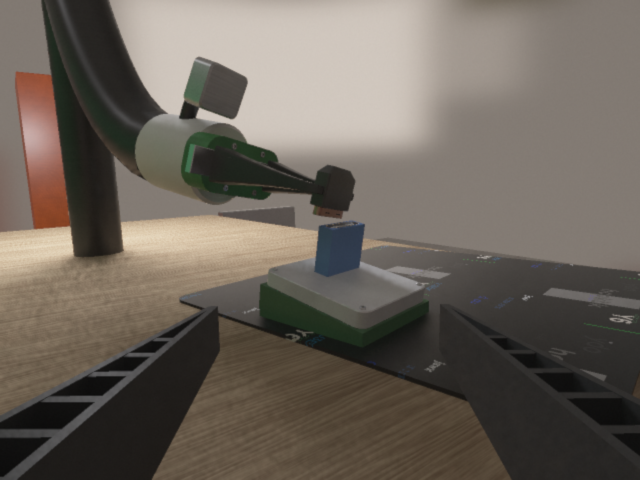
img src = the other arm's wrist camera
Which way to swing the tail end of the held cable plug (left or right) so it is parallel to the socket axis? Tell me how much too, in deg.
left, 7 degrees
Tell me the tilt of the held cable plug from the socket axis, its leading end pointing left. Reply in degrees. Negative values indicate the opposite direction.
7
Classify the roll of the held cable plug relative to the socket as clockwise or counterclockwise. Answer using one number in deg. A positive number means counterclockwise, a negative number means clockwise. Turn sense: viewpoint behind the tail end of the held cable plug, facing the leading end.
7
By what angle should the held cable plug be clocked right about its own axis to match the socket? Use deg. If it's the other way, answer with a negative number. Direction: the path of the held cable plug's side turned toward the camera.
-7
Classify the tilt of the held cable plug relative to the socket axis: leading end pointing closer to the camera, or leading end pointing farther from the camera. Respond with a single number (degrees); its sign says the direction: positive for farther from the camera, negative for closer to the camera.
-8
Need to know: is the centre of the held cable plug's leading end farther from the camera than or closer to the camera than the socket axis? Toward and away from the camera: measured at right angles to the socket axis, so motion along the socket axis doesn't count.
closer
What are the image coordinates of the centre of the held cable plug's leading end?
(327, 216)
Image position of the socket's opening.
(342, 224)
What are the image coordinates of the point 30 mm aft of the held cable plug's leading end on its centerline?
(337, 176)
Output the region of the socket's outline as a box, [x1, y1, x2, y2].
[324, 221, 360, 228]
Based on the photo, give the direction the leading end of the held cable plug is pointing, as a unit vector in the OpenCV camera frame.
[-0.23, 0.97, 0.12]
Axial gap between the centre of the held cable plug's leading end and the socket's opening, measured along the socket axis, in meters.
0.0078 m
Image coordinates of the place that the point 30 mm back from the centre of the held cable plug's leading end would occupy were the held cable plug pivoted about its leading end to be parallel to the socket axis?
(331, 175)
